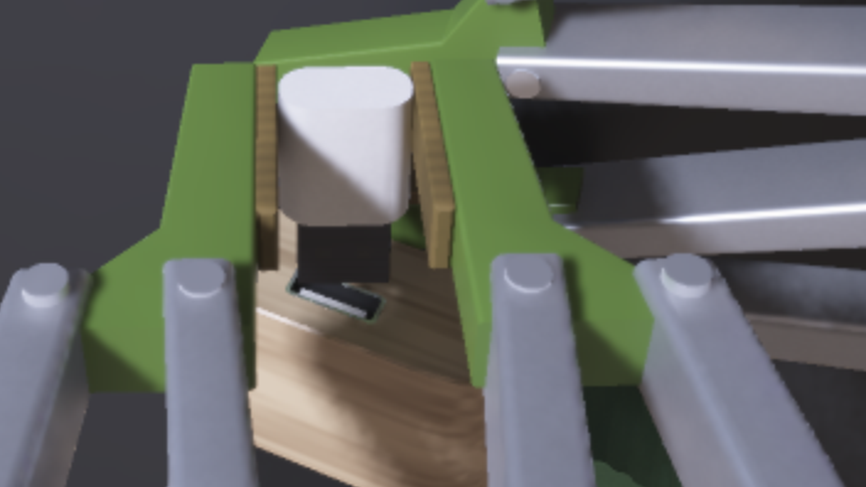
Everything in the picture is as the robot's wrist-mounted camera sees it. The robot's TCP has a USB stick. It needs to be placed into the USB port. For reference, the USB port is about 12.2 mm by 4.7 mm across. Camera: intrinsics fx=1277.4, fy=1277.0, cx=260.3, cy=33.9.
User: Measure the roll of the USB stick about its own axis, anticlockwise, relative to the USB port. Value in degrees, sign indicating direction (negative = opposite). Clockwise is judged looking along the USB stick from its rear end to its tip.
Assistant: 22

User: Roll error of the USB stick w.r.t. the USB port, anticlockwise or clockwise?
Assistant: Anticlockwise

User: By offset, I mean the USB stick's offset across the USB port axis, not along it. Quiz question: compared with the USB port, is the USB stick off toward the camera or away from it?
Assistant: Toward it

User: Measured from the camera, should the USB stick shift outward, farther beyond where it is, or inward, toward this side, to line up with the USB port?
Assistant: Outward

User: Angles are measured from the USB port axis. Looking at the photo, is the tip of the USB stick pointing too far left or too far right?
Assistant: It's pointing too far right.

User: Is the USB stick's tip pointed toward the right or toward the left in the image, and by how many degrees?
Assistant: Toward the right, 7°
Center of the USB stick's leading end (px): (342, 272)
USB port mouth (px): (335, 295)
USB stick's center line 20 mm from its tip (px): (344, 155)
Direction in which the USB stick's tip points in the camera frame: [0.02, 0.83, 0.56]
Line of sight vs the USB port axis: 47 deg
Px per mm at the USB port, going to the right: 7.2
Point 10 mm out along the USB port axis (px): (345, 241)

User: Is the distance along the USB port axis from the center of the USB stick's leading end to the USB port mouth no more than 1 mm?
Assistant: No
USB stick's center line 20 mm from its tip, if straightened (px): (365, 153)
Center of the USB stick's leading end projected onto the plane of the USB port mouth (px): (334, 318)
